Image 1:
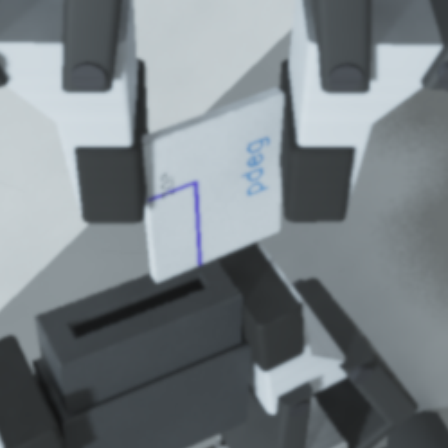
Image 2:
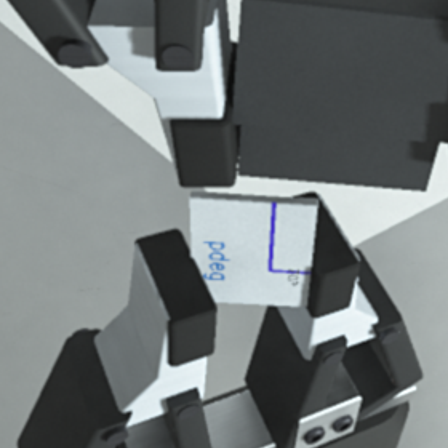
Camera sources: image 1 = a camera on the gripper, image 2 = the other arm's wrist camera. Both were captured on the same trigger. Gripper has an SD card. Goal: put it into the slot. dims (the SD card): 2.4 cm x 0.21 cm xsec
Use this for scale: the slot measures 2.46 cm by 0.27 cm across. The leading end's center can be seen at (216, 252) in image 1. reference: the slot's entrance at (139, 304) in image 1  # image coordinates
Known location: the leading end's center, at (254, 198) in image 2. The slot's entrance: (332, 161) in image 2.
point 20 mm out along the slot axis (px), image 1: (134, 226)
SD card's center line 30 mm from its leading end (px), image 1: (212, 124)
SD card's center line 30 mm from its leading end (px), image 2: (250, 294)
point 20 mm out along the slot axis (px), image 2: (320, 231)
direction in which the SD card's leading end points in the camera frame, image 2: [0.12, -0.73, -0.68]
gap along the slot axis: 9.2 mm
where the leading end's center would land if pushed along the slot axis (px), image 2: (257, 164)
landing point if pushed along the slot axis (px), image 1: (215, 287)
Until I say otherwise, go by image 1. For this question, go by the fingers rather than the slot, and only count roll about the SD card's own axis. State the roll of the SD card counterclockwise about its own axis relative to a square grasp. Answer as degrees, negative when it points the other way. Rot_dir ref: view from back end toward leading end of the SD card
27
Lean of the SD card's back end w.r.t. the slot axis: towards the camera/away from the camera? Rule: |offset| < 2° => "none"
none
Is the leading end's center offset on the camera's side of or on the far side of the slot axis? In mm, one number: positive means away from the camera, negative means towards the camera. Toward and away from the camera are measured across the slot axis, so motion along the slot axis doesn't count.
3.6
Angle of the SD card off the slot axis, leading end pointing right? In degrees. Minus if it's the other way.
2
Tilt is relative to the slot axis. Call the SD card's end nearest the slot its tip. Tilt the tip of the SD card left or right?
Left
